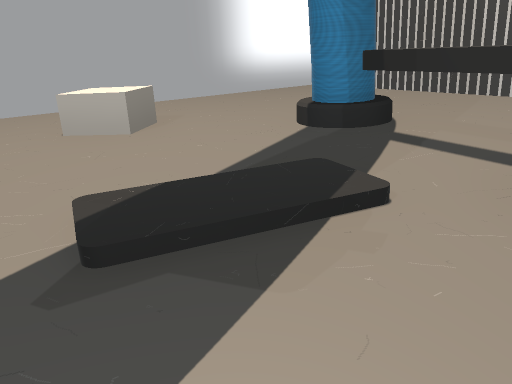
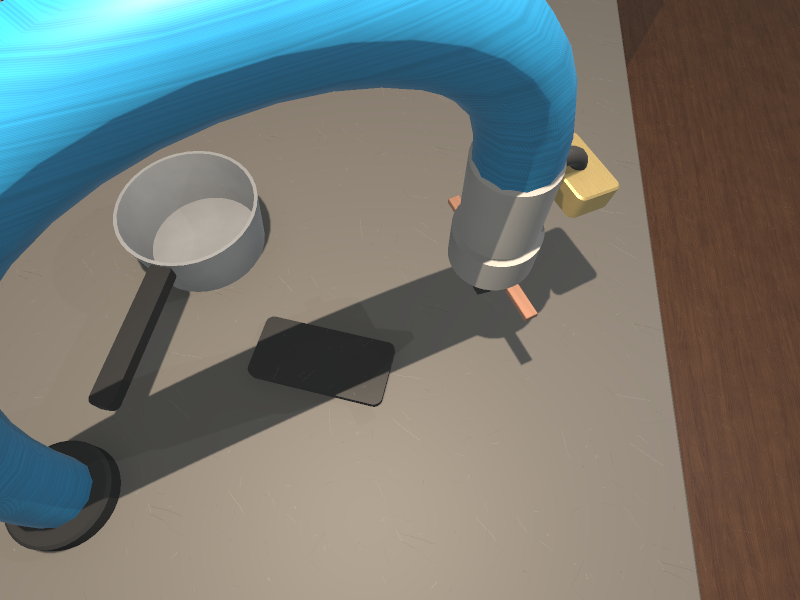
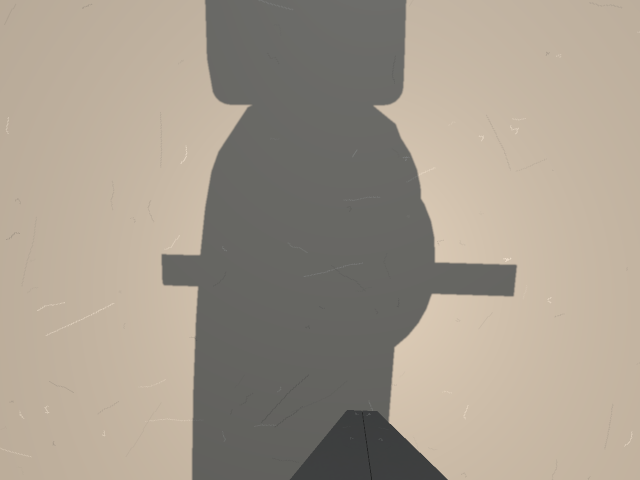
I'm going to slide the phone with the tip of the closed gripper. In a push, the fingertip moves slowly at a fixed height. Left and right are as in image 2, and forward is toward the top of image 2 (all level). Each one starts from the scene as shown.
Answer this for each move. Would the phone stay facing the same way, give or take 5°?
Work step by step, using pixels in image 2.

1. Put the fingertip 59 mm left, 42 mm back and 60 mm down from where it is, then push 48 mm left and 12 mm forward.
Center of mass: (322, 360)
Path: (415, 355) to (368, 344)
Looking along the push, its line passes 27 mm right of the center of mass.
Pushing on the right turns it counterclockwise.
Answer: No

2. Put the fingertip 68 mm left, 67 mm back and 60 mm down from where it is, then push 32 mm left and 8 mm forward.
Center of mass: (322, 360)
Path: (407, 379) to (374, 371)
Looking along the push, its line passes 1 mm right of the center of mass.
That leaves almost no lever to turn it.
Answer: Yes

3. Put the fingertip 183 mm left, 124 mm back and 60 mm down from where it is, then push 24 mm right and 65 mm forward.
Center of mass: (322, 360)
Path: (283, 438) to (315, 371)
Looking along the push, its line passes 2 mm left of the center of mass.
That leaves almost no lever to turn it.
Answer: Yes

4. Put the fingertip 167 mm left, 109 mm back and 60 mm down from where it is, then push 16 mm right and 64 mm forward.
Center of mass: (322, 360)
Path: (302, 422) to (323, 358)
The line of the push goes through the center of mass.
That leaves almost no lever to turn it.
Answer: Yes
